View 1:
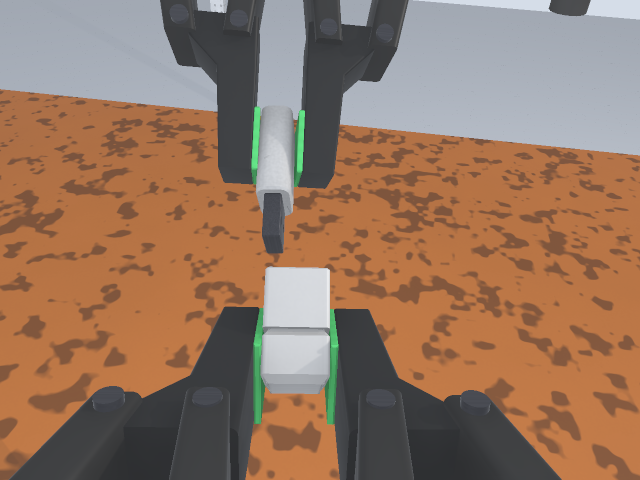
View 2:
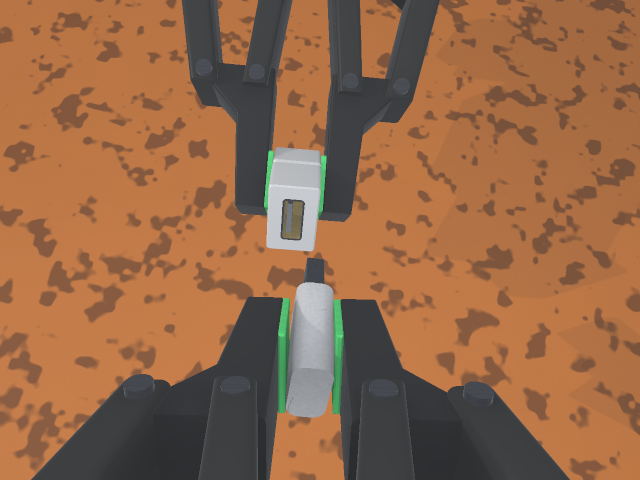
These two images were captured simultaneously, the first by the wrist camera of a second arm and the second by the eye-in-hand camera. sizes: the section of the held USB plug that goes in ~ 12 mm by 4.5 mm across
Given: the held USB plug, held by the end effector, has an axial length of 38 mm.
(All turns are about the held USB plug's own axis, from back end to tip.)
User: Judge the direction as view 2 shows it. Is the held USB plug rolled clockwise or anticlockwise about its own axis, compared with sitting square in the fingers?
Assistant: Clockwise
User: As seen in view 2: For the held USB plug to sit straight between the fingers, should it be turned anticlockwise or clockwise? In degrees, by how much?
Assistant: 7° anticlockwise
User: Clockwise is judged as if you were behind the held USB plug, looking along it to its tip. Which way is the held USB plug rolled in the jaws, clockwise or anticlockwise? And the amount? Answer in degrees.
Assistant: 7° clockwise
